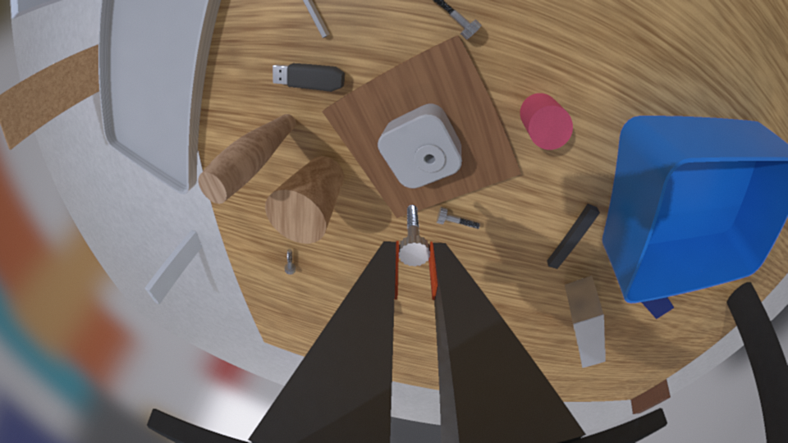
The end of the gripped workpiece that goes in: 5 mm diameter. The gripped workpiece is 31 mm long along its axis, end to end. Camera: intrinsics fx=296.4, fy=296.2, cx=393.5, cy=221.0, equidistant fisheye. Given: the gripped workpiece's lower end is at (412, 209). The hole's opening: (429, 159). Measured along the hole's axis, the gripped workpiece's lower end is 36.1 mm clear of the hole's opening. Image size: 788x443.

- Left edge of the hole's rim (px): (424, 158)
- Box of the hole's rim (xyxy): [424, 154, 435, 164]
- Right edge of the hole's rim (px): (434, 160)
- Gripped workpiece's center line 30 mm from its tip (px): (414, 253)
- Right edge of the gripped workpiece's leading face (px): (417, 209)
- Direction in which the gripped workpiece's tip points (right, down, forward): [0.02, -0.58, 0.81]
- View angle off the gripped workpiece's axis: 33 degrees
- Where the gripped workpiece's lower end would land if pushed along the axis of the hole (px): (421, 170)
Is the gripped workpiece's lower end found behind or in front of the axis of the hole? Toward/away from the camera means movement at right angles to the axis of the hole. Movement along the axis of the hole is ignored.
Behind
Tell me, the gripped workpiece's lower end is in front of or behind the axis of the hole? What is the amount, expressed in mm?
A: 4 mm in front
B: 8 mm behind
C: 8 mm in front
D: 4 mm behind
B
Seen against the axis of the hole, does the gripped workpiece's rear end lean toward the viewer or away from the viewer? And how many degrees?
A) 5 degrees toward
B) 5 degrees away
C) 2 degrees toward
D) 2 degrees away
A
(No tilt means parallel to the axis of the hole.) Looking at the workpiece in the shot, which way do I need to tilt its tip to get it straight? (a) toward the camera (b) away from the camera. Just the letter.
a
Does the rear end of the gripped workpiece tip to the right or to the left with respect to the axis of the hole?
Right
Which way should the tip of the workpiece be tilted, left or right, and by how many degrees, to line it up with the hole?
Right, 9 degrees
